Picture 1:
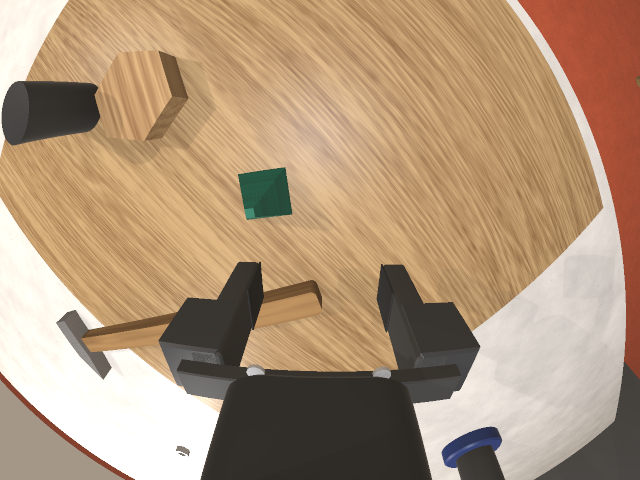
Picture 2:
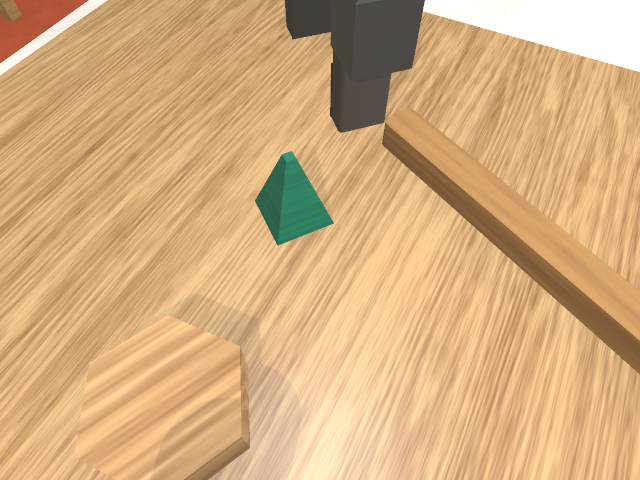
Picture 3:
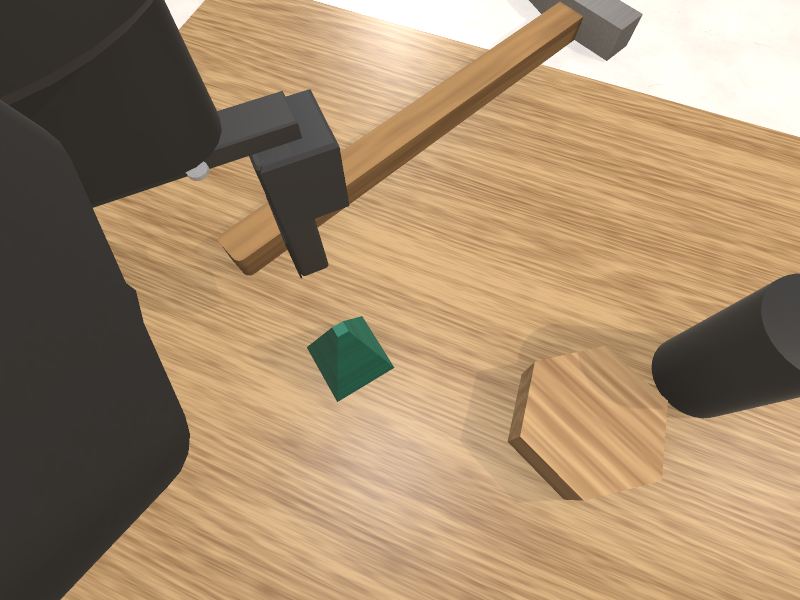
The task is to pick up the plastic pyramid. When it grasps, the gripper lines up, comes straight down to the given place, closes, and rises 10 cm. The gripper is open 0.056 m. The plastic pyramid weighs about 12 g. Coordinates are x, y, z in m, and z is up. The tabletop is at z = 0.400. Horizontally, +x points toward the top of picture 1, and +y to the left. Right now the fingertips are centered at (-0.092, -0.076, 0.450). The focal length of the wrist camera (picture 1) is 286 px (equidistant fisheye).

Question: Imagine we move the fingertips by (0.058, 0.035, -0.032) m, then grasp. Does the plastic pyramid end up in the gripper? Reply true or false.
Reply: false
